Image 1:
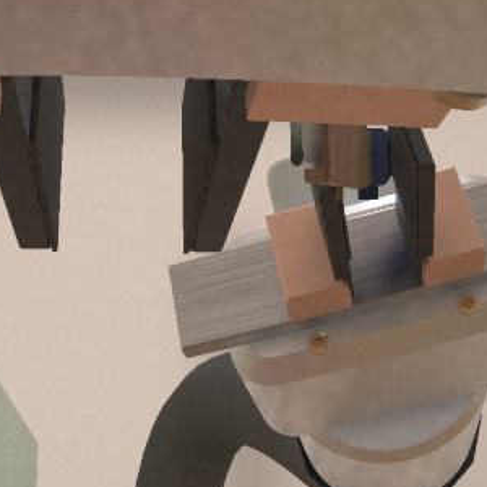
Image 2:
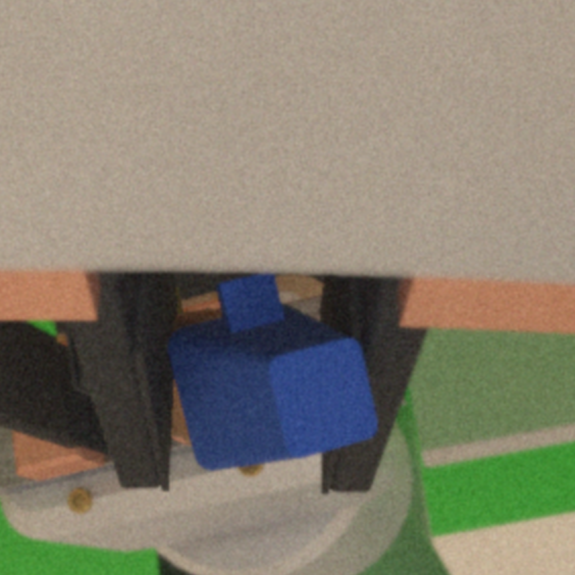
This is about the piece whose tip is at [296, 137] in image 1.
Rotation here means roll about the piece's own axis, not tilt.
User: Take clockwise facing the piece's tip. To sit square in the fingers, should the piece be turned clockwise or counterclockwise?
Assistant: counterclockwise

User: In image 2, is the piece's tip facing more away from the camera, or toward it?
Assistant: away
